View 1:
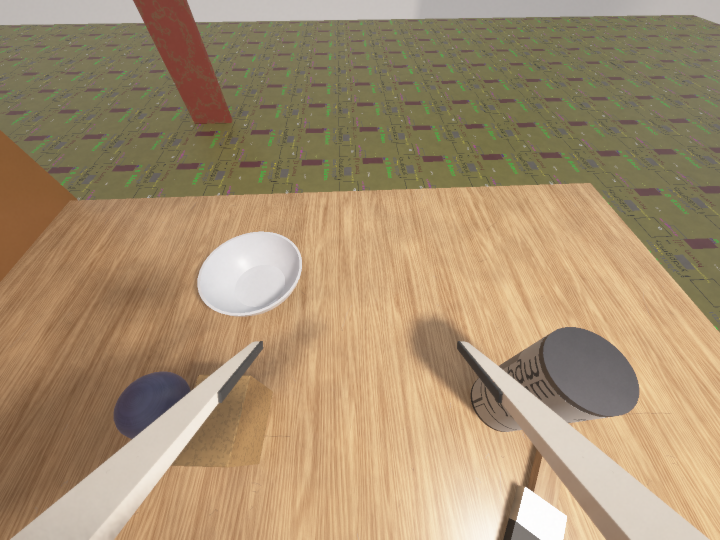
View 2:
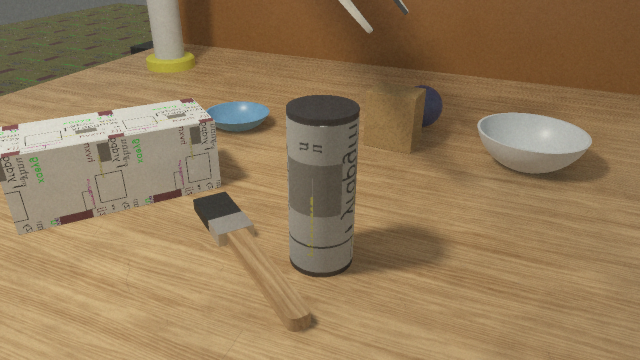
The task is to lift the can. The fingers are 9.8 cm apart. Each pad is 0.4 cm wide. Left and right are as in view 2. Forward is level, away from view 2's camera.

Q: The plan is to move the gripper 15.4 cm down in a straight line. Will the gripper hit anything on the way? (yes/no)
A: no
